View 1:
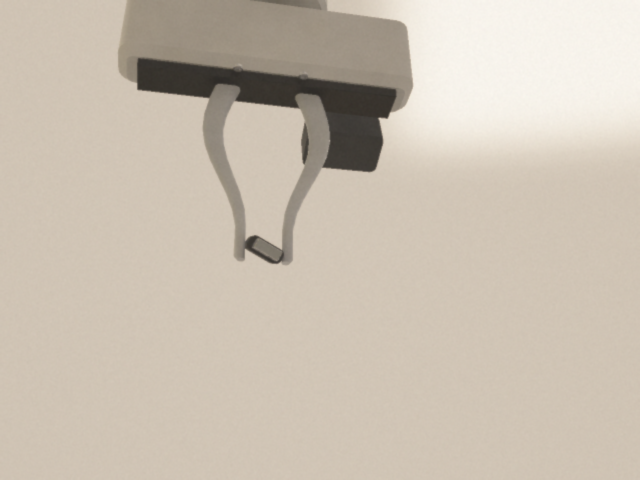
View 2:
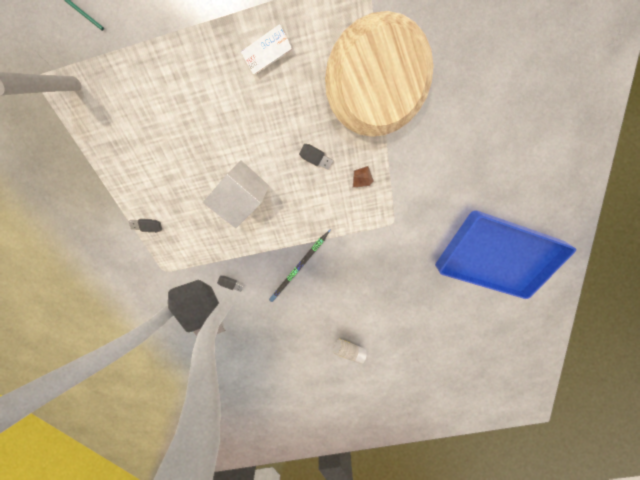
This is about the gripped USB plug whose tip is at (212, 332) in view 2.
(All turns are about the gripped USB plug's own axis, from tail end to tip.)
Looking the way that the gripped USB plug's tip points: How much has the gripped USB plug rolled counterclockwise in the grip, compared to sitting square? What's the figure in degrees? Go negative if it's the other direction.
25
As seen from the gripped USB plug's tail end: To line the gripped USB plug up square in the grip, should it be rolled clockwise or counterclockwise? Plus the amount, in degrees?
25 degrees clockwise
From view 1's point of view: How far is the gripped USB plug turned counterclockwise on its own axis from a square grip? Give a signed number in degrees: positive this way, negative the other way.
-25
